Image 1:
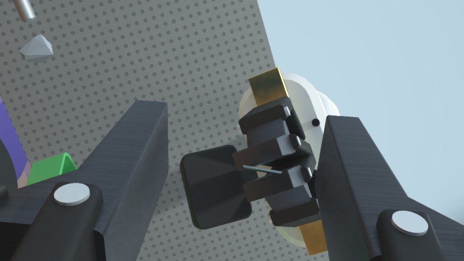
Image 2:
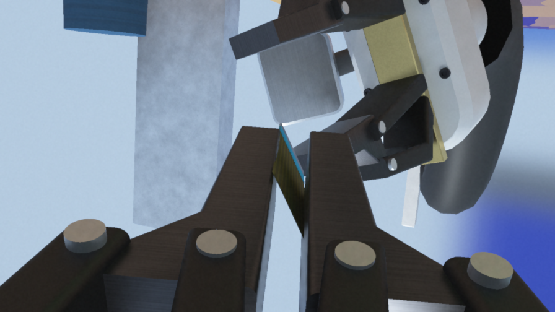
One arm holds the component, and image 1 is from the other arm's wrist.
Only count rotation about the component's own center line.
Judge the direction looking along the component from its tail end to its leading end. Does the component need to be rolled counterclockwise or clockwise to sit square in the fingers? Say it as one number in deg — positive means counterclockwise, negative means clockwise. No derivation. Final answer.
-28.1
